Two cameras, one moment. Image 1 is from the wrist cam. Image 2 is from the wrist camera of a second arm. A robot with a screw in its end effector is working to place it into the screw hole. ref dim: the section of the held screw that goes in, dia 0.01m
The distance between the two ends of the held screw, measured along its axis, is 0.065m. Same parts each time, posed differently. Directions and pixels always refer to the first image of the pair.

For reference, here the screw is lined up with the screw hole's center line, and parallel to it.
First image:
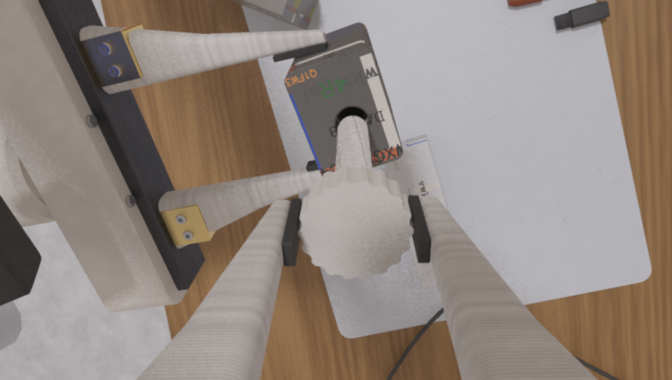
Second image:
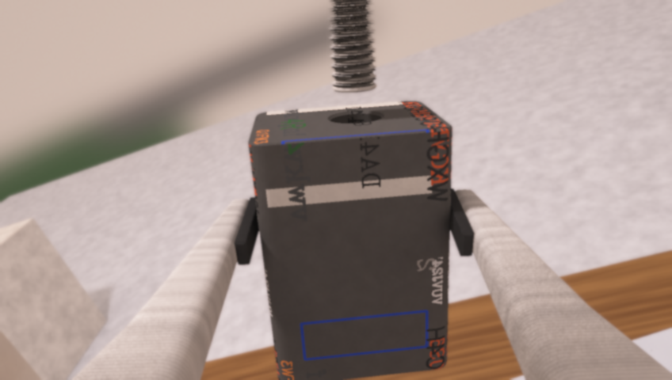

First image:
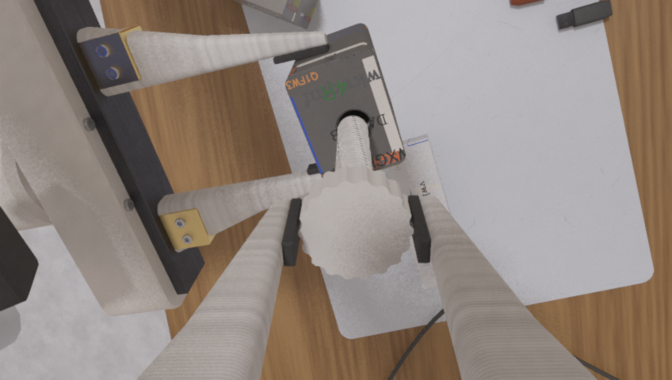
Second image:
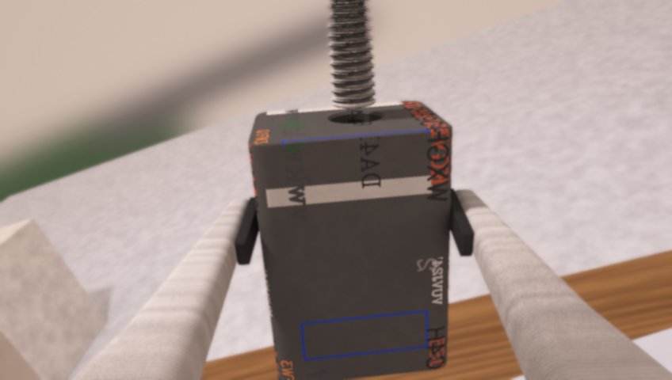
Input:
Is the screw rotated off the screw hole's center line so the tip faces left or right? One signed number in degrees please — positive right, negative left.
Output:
0
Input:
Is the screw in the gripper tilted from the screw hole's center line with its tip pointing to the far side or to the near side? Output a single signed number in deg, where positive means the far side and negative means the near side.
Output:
0
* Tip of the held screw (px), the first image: (352, 129)

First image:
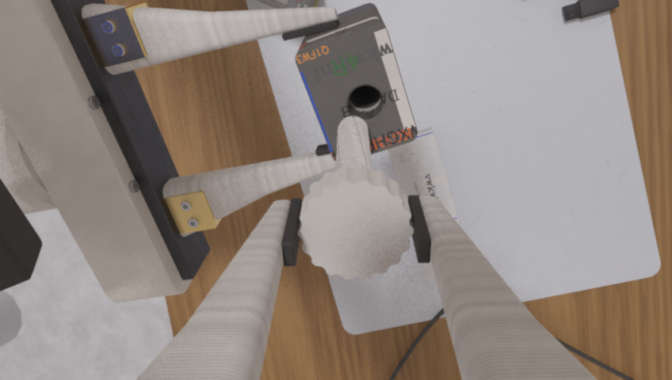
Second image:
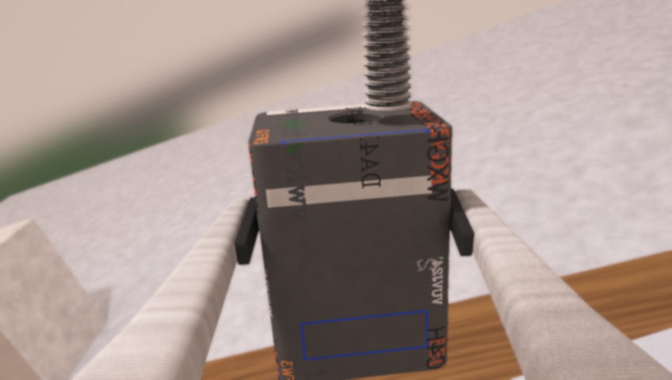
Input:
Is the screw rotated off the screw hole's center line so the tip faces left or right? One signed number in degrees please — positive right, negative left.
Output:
0
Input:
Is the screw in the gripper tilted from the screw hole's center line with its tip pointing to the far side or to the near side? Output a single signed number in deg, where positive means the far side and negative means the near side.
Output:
0
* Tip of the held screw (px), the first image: (352, 129)

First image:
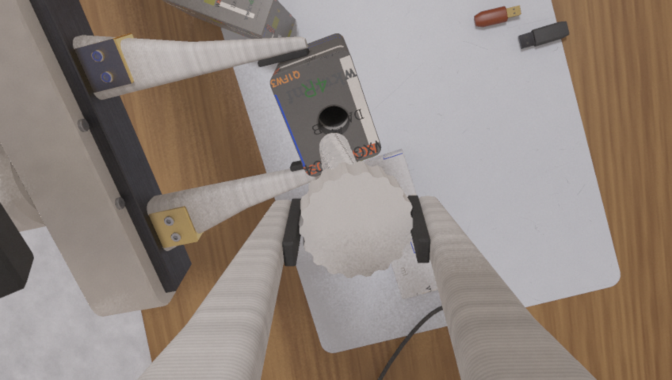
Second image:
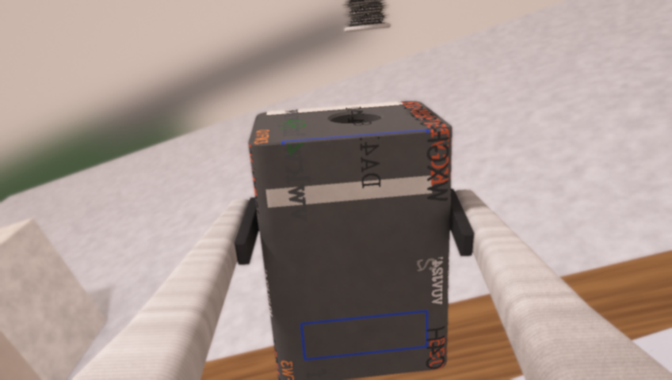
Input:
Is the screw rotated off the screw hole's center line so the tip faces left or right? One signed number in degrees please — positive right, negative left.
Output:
-3
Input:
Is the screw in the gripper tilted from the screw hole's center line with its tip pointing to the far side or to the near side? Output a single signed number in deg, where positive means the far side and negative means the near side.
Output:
3
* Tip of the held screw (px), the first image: (333, 146)

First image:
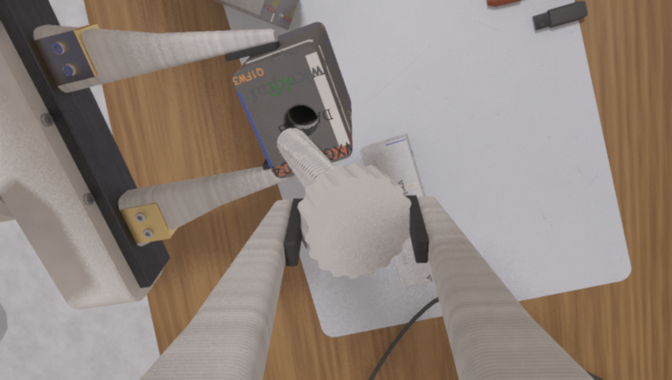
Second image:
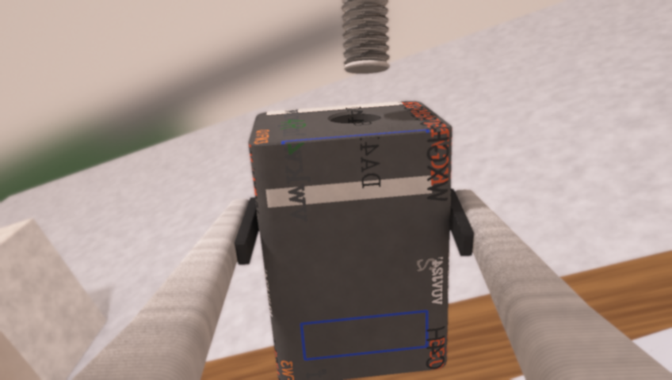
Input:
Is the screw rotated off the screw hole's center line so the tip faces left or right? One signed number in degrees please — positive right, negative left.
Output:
-17
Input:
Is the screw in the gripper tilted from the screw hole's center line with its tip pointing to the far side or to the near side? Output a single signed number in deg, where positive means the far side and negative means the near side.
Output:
9
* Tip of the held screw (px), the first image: (291, 142)
